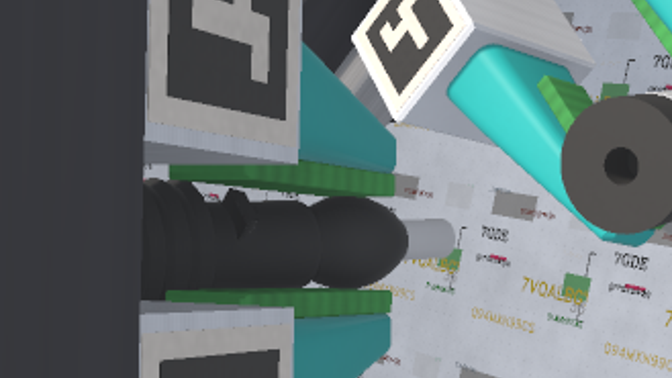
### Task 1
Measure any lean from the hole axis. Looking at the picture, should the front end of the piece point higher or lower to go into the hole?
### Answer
higher
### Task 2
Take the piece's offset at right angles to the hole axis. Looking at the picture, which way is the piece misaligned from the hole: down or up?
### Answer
Down
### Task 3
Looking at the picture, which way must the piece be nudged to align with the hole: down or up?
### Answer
Up
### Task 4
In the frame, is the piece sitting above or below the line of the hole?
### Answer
Below
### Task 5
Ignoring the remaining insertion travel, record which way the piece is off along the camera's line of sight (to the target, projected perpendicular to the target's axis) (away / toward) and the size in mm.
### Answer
Away, 9.1 mm
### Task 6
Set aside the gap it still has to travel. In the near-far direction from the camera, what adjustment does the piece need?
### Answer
Move it nearer the camera.
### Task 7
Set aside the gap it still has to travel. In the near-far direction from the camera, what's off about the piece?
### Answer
It's too far from the camera.
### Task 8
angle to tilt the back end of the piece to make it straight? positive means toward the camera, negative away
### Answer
+15°
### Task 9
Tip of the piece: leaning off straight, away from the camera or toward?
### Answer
Toward
